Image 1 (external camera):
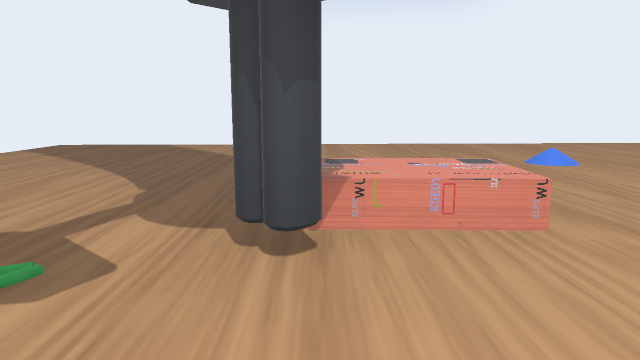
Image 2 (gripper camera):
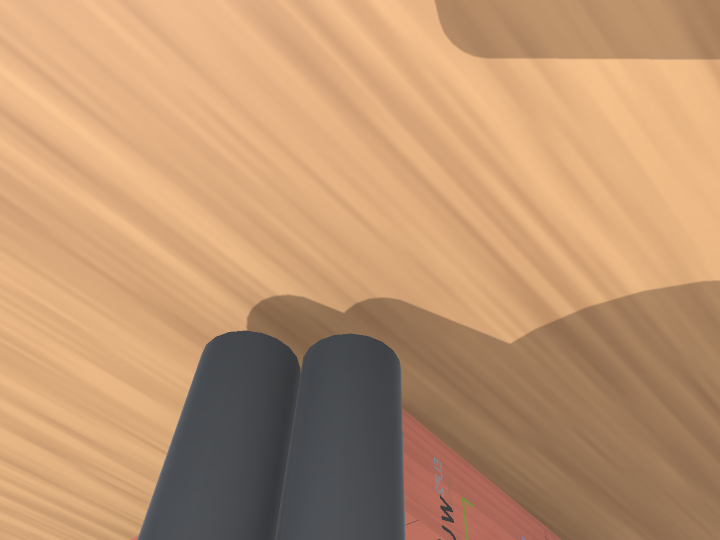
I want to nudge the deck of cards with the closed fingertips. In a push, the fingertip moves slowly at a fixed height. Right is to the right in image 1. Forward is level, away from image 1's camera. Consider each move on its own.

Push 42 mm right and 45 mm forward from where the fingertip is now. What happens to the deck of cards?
It slides, and turns clockwise by about 25° (seen from above).

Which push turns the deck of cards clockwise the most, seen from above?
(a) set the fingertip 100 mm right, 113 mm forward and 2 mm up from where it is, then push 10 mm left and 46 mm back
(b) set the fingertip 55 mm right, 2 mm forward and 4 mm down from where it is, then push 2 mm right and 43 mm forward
(a)

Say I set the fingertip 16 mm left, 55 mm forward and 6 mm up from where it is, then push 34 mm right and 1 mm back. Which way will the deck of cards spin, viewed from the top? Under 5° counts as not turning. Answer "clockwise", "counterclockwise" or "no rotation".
no rotation

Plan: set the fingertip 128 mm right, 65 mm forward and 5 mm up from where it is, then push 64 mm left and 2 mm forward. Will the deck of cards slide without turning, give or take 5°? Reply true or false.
false

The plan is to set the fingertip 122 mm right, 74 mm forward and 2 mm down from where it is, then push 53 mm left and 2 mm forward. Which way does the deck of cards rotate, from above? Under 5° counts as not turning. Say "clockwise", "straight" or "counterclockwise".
counterclockwise

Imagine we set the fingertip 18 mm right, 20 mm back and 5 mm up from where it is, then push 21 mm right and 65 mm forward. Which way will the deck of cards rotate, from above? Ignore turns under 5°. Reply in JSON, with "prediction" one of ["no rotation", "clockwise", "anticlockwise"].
{"prediction": "clockwise"}
